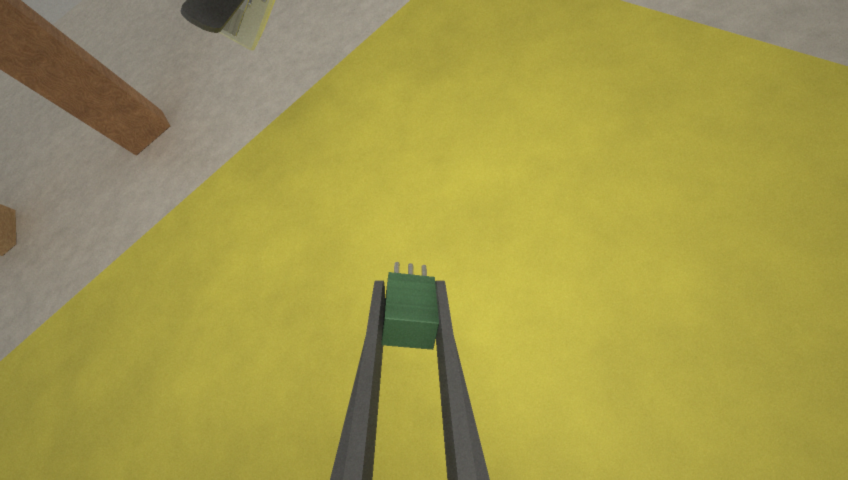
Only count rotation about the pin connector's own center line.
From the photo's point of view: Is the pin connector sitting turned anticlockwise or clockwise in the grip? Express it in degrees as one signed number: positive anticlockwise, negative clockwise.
-8
